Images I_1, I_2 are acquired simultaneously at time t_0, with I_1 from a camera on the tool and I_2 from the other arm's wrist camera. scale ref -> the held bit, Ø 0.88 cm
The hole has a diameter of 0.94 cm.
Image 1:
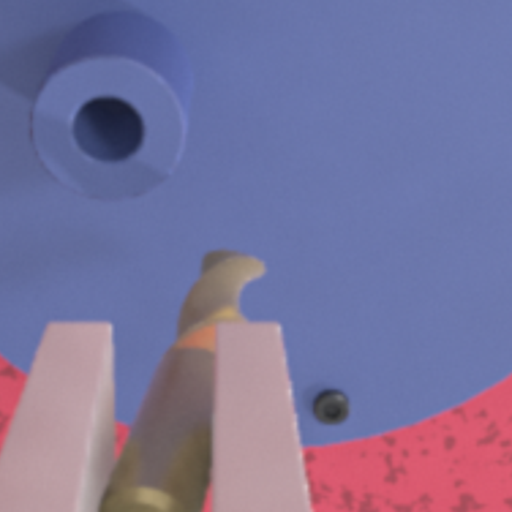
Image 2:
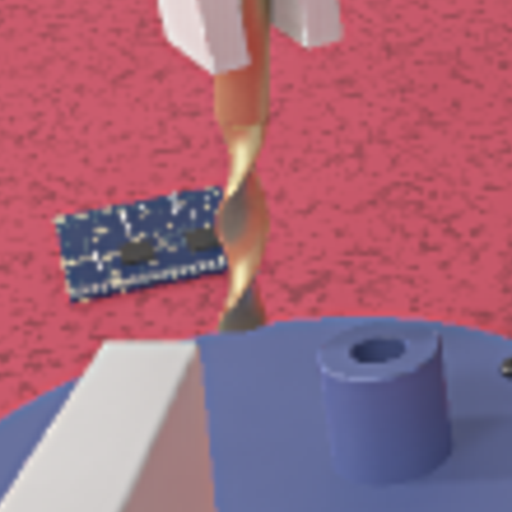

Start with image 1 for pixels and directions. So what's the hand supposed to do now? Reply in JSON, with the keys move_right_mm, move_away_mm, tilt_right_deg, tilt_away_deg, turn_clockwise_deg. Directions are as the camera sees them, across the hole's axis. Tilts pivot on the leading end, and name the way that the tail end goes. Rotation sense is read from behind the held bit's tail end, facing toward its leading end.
{"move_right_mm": -19.5, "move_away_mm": -15.5, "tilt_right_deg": 6, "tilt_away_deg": 8, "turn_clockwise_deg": 0}
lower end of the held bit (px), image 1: (233, 264)
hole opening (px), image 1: (107, 130)
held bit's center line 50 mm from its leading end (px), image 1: (181, 421)
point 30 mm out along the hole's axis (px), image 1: (77, 230)
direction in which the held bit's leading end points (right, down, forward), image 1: [0.09, -0.23, 0.97]
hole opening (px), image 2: (379, 348)
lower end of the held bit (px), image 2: (242, 325)
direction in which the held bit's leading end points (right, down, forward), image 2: [-0.10, 0.89, 0.44]
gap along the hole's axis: 3 mm
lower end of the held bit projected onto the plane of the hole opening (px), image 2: (244, 338)
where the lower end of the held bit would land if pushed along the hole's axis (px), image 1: (234, 256)
